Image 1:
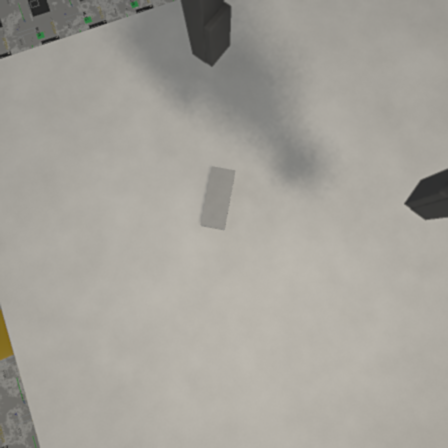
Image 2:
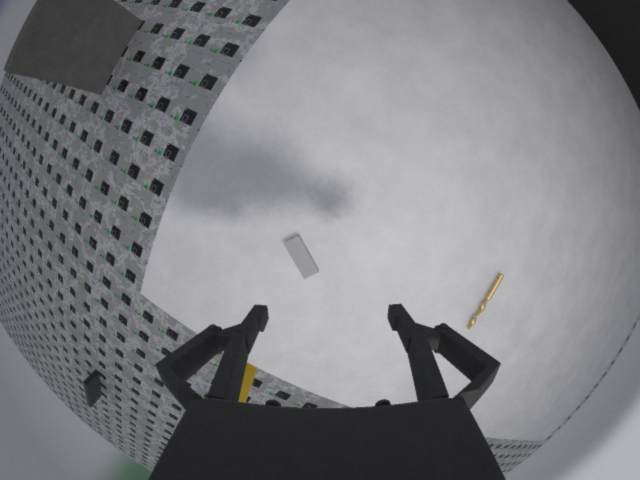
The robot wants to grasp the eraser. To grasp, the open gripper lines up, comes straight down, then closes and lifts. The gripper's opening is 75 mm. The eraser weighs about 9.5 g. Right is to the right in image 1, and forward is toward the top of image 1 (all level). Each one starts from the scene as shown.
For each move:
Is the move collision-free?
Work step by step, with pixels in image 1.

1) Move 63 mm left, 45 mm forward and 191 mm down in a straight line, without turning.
Path of the gripper's tip: (313, 122) to (188, 169)
Height above the table: 165 mm to -25 mm
After 167 mm, a finger hits the eraser at (228, 196).
Answer: No.

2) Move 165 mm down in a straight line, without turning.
Path of the gripper's tip: (313, 122) to (255, 210)
Height above the table: 165 mm to 0 mm
After 155 mm, a finger hits the eraser at (218, 186).
Answer: No.

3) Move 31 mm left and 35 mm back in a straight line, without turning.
Path of the gripper's tip: (313, 122) to (218, 231)
Height above the table: 165 mm to 165 mm
Nothing is in the way.
Answer: Yes.

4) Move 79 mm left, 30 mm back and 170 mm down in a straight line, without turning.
Path of the gripper's tip: (313, 122) to (165, 245)
Height above the table: 165 mm to -5 mm
After 186 mm, a finger hits the table at (206, 268).
Answer: No.
